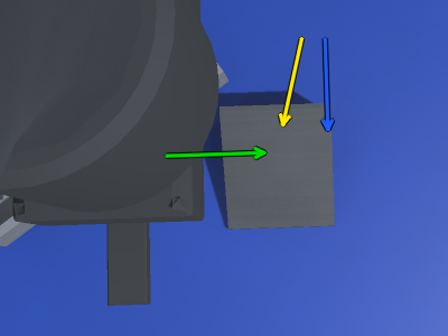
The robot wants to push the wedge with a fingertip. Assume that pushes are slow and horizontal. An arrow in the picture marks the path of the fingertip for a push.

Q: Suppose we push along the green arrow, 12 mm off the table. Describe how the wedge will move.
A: It slides along with almost no turn.
